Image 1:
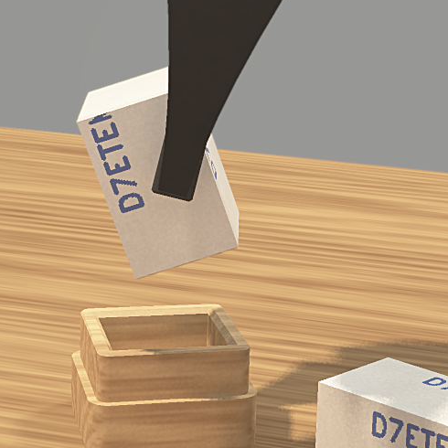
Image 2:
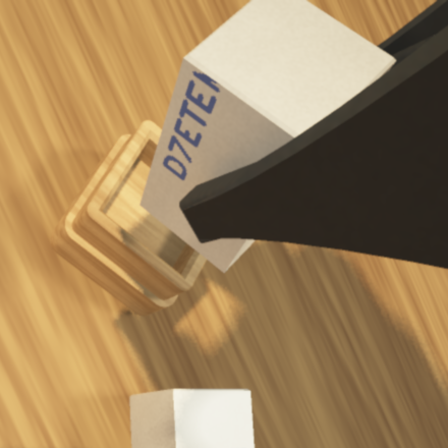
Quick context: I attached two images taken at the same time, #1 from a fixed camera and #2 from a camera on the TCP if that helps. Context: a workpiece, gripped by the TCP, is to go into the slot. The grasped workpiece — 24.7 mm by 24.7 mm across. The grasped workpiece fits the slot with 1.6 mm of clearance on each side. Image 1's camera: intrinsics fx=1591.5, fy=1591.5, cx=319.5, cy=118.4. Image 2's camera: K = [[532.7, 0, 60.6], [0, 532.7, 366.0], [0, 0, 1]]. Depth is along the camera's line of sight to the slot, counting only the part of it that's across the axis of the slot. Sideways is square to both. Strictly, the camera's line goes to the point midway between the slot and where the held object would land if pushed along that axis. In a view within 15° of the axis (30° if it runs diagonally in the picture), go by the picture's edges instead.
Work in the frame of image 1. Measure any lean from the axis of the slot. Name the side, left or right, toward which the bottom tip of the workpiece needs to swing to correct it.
left

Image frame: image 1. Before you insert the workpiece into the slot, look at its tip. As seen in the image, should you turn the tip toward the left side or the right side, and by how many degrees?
The left side, 20 degrees

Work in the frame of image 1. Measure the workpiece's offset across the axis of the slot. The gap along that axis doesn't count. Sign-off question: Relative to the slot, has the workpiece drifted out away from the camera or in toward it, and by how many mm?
In toward the camera, 9.2 mm

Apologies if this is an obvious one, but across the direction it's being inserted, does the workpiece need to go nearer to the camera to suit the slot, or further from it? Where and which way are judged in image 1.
further

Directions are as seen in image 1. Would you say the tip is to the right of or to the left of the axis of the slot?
right

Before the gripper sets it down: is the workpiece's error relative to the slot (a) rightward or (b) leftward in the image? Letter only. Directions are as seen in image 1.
a

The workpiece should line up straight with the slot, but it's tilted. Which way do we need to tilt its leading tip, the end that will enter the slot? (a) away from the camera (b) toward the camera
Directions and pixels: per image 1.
b

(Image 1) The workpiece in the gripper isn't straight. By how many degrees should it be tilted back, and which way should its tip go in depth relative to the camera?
4°, tip toward the camera

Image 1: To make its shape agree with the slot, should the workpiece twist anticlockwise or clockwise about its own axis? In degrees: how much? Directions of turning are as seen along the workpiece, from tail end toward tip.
anticlockwise, 14°
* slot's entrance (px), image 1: (163, 327)
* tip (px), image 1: (189, 246)
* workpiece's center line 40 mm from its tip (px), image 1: (132, 89)
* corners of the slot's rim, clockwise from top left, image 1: (98, 312), (207, 308), (231, 343), (114, 348)
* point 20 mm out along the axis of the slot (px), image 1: (165, 248)
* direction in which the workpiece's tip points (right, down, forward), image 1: [0.30, 0.92, 0.26]
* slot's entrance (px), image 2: (167, 204)
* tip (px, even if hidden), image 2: (213, 206)
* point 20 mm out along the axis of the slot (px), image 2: (211, 170)
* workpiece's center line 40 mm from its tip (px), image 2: (292, 57)
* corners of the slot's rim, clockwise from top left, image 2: (151, 135), (225, 199), (183, 273), (104, 209)
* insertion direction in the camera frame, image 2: [-0.34, 0.12, 0.93]
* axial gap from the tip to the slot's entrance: 23.0 mm
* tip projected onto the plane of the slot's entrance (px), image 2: (162, 240)
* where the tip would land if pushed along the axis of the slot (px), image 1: (186, 340)

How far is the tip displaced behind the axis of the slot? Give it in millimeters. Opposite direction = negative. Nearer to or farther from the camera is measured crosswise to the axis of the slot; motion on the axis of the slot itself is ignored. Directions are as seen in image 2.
-8.1

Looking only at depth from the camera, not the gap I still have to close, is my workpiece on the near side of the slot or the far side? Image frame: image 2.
It's on the near side.
